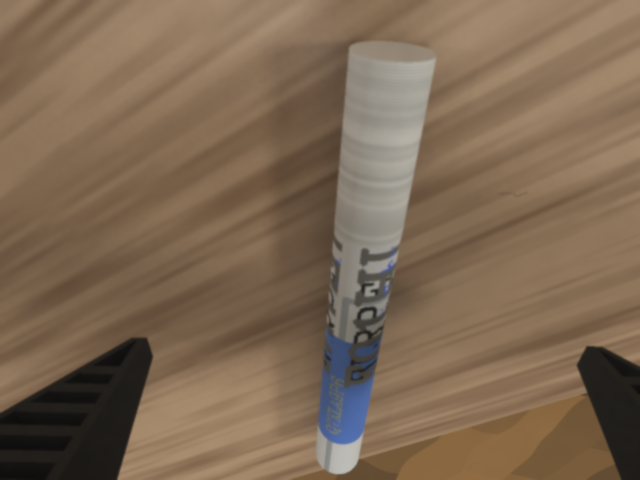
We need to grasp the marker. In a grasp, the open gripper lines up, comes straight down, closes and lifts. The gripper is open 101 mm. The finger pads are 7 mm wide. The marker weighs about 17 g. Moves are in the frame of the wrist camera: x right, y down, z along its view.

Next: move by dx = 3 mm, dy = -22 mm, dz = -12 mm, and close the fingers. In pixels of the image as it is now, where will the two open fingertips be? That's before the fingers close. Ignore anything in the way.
(143, 256) and (631, 265)

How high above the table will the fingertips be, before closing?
23 mm

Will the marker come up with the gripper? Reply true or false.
false
